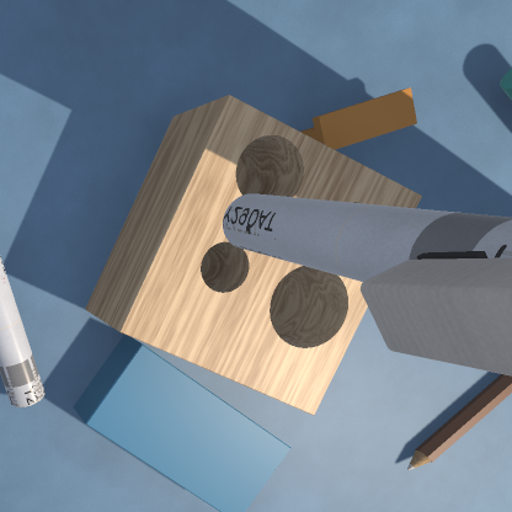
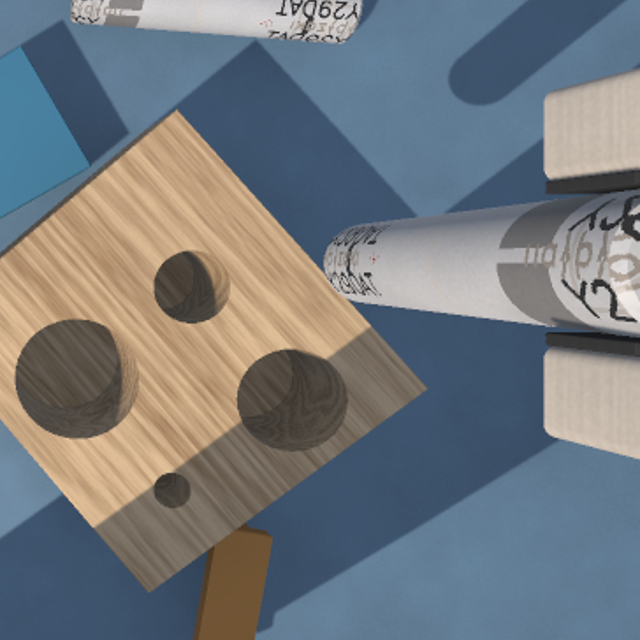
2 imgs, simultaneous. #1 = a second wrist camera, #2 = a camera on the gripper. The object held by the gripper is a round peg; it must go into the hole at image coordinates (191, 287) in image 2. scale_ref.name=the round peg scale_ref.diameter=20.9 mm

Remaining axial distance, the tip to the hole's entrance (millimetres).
50.3 mm
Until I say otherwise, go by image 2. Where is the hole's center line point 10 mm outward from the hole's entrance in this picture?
(199,289)
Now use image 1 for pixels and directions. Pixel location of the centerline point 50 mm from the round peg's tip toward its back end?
(352,240)
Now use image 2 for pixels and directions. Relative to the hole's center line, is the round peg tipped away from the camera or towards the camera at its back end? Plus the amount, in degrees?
Towards, 4.7°
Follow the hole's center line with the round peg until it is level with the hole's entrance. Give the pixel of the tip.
(289,256)
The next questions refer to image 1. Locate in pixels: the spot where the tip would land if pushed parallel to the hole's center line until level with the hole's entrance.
(182,218)
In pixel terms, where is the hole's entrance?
(225,267)
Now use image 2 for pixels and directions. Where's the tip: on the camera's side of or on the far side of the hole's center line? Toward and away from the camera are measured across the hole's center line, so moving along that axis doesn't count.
Far side
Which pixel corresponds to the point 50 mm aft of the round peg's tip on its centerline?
(471,263)
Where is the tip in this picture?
(365,263)
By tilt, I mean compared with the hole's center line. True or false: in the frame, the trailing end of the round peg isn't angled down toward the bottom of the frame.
True
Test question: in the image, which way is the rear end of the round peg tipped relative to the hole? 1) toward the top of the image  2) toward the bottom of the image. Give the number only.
1
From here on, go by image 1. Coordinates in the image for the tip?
(247,221)
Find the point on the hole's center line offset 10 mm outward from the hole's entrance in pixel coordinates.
(237,269)
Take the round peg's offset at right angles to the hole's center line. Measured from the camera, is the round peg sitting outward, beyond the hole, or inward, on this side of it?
Inward
